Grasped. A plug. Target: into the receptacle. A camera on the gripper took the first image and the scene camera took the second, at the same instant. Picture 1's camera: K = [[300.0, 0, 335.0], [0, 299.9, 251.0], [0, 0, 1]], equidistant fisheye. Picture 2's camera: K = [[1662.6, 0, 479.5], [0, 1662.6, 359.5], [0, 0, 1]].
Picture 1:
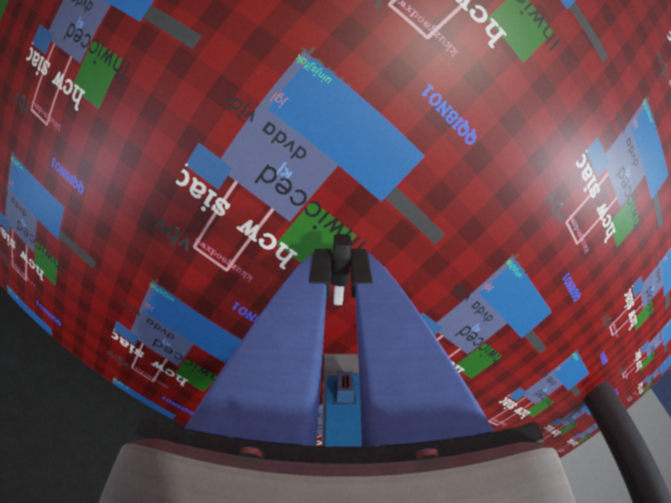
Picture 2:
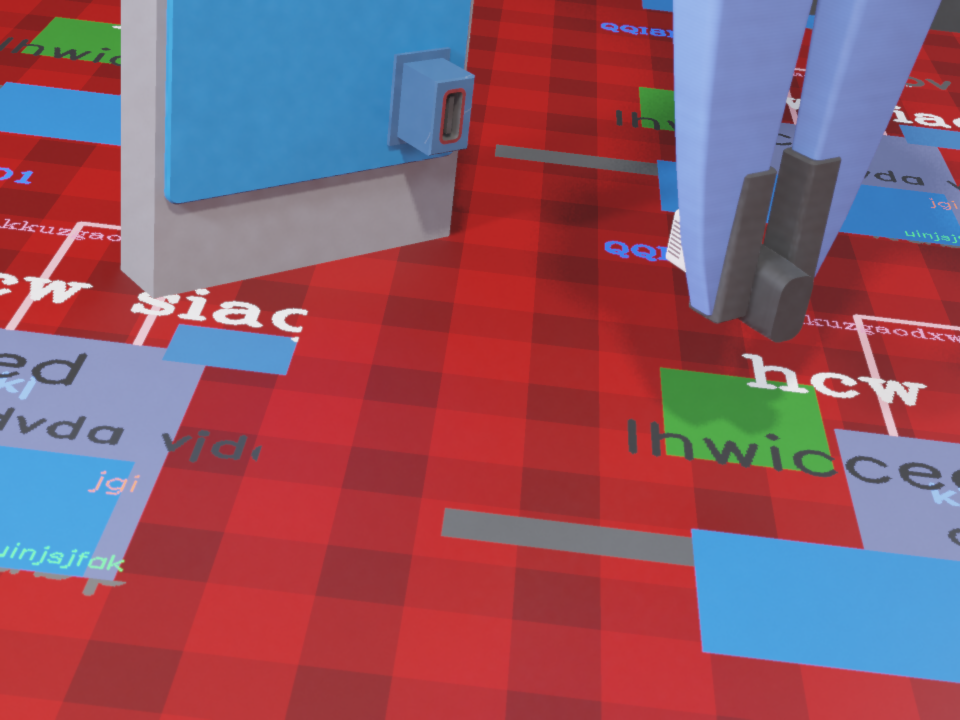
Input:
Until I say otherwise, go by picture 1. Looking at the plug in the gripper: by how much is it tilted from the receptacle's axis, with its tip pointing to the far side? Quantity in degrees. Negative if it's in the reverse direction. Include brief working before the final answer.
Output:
If it were straight, the plug would be seen about 53° from end-on
It's seen about 55° from end-on
Its rear end leans 55 - 53 = 2° to the far side, so its tip points to the near side
Answer: -2

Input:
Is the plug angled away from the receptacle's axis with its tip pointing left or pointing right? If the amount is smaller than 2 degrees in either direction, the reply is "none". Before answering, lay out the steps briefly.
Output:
Tip at [338, 298]
30 mm back along its center line: [342, 245]
If it were straight, that would be at [338, 246]
The difference has a component of 3.2 px right
At about 2.18 px/mm, that's 3.2 / 2.18 = 1.5 mm
Its rear end leans asin(1.5 / 30) = 3° that way, so its tip points left
Answer: left

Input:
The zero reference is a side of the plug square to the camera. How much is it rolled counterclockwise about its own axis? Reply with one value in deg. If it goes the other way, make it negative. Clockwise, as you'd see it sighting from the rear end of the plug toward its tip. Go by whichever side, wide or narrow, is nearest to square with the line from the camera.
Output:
2

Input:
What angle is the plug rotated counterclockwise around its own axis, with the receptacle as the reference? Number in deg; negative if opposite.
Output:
-1
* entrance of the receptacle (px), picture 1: [345, 381]
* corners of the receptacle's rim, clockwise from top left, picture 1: [341, 374], [348, 374], [349, 387], [342, 387]
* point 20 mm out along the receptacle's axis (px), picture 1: [346, 361]
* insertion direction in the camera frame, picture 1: [-0.01, 0.88, 0.47]
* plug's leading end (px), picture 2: [677, 233]
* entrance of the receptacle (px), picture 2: [452, 116]
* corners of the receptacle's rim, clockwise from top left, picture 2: [446, 93], [463, 91], [458, 138], [441, 141]
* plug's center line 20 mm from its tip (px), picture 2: [745, 278]
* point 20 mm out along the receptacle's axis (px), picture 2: [507, 148]
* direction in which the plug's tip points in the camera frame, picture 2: [-0.55, -0.48, 0.69]
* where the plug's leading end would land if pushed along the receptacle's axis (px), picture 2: [473, 115]
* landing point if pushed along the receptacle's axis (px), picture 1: [336, 380]
